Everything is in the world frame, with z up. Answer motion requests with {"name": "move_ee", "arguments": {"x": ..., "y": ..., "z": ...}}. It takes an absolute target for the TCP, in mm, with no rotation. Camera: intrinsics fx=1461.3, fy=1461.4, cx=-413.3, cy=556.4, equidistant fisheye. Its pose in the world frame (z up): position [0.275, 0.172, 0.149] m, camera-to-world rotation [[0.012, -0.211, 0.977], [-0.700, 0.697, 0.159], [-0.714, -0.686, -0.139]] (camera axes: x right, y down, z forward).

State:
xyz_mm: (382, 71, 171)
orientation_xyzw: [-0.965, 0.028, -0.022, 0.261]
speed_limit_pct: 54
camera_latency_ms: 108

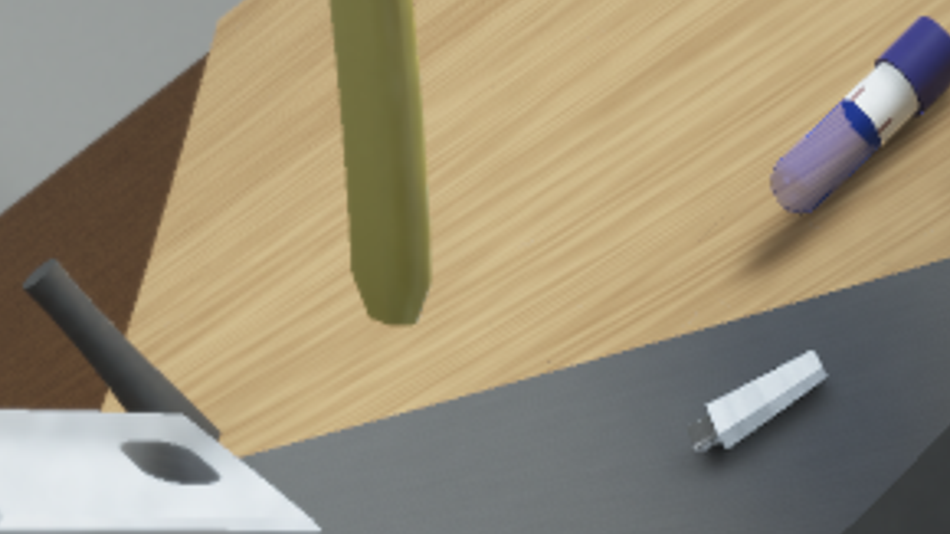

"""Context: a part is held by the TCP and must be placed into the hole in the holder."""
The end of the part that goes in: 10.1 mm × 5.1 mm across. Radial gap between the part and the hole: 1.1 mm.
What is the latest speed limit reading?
54%
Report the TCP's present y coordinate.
71
